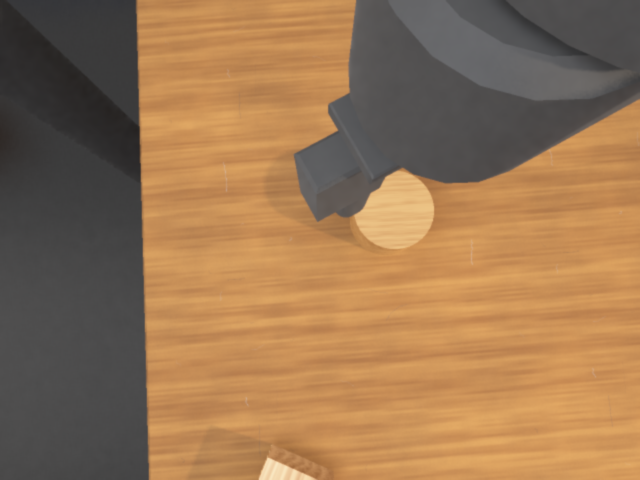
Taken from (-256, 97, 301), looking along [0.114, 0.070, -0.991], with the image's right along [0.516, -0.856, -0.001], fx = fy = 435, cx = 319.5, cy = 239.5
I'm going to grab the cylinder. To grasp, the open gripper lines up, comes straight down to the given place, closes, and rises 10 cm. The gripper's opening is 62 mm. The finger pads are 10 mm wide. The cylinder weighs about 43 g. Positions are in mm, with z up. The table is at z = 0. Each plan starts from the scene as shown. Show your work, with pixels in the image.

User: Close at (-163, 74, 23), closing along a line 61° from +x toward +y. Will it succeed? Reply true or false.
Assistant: Open fingertips: (398, 154) and (449, 235)
Their height above the table: 23 mm
Way in: clear.
The fingers overlap it by 14 mm from their tips.
They meet a corner or a slope.
That's too steep for friction to hold.
Answer: false

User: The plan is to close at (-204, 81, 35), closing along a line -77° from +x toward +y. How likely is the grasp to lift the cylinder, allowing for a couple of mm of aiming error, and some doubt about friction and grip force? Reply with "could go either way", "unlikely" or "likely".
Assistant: Open fingertips: (338, 225) and (434, 255)
Their height above the table: 35 mm
Way in: clear.
The fingers overlap it by 2 mm from their tips.
They meet a corner or a slope.
That's too steep for friction to hold.
Answer: unlikely
